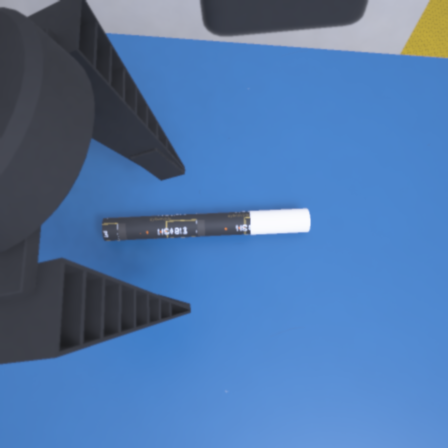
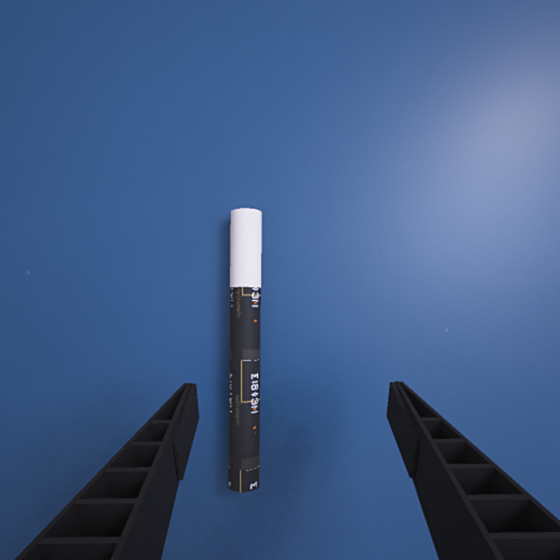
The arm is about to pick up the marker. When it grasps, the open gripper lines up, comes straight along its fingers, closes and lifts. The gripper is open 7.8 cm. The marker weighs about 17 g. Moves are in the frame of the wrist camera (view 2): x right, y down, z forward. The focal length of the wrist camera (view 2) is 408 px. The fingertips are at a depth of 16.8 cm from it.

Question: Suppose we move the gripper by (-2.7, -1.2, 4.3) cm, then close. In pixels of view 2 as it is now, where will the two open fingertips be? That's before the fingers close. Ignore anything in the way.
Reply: (162, 352) and (313, 351)

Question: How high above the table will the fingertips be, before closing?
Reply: 0.8 cm

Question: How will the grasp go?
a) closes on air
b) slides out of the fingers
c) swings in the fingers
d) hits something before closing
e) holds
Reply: e

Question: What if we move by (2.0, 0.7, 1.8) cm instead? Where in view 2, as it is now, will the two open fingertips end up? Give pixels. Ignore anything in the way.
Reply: (249, 404) and (420, 402)

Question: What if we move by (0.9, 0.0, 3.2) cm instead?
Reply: (229, 381) and (388, 379)
